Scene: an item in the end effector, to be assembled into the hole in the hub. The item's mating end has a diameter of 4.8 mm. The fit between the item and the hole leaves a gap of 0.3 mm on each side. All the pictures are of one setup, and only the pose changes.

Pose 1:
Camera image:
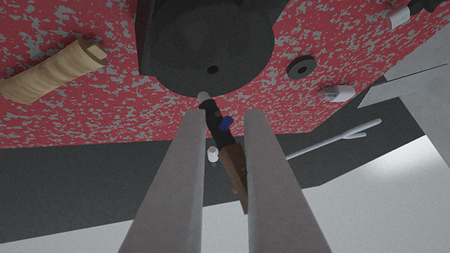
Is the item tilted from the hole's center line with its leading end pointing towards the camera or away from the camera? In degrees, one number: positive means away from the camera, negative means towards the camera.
-3
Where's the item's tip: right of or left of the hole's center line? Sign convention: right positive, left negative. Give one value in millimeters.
-7
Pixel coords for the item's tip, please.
(202,94)
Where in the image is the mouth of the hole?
(213,70)
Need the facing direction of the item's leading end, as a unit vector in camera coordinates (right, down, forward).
[-0.41, -0.82, 0.39]

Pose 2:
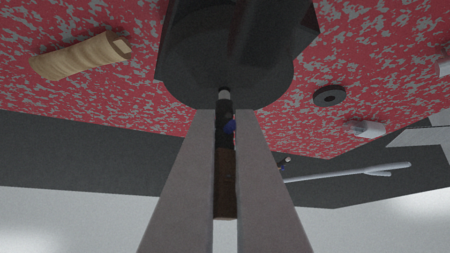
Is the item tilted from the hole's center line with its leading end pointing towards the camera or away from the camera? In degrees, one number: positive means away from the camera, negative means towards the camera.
0
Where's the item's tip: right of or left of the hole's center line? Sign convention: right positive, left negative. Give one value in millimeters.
0
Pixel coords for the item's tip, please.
(224,92)
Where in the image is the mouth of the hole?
(224,90)
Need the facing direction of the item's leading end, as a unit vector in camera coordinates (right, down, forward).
[0.00, -0.89, 0.46]

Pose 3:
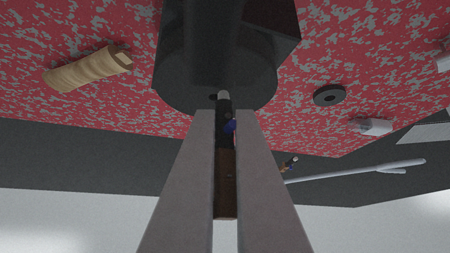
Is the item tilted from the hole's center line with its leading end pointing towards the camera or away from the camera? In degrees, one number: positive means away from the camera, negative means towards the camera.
0
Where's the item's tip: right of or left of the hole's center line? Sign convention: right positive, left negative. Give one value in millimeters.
4
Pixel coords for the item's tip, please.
(223,92)
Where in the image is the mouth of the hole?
(214,97)
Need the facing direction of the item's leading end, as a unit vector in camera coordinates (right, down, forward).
[-0.02, -0.89, 0.46]

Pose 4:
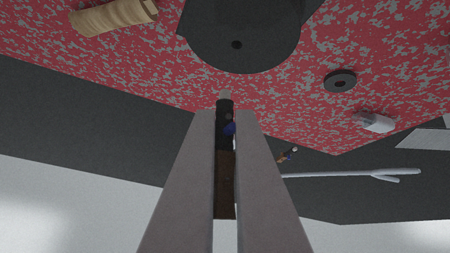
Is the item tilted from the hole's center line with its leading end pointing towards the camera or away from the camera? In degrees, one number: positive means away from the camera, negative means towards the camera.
-6
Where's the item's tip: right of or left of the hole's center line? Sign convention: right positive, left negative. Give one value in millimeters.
-2
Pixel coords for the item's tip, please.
(225,91)
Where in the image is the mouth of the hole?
(236,44)
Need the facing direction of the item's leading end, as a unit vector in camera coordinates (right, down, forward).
[0.02, -0.93, 0.36]

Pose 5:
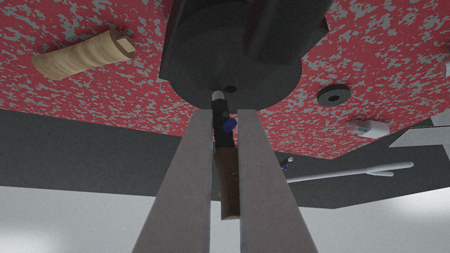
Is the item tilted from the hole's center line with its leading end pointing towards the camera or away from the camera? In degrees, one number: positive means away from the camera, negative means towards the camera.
2
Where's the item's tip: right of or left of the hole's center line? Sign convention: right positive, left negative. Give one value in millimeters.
-5
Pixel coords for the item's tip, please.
(217,93)
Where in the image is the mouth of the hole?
(230,89)
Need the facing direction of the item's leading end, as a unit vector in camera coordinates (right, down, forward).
[-0.13, -0.87, 0.48]

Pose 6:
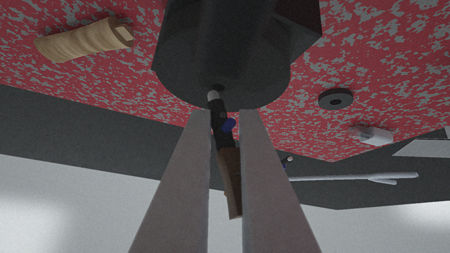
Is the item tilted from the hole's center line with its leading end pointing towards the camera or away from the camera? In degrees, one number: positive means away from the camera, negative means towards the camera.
3
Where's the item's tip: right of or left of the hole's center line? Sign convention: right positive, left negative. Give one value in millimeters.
-2
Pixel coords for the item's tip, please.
(212,93)
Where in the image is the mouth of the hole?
(218,87)
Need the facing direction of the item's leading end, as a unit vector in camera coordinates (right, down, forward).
[-0.23, -0.87, 0.43]

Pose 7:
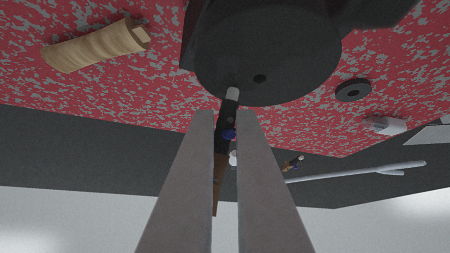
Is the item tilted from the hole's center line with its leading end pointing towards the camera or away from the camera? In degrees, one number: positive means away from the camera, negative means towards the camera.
-20
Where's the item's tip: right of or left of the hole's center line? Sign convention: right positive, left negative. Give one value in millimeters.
-10
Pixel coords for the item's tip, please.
(234,88)
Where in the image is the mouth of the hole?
(259,78)
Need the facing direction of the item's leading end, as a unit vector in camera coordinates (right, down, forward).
[0.23, -0.97, 0.10]

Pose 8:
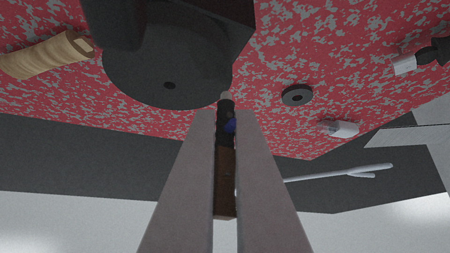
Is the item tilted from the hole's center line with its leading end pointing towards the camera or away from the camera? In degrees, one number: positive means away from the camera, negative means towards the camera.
2
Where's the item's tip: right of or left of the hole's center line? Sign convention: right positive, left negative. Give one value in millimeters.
24
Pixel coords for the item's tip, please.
(226,93)
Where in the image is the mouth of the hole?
(169,85)
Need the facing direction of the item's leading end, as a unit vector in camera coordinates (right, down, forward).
[0.03, -0.86, 0.51]
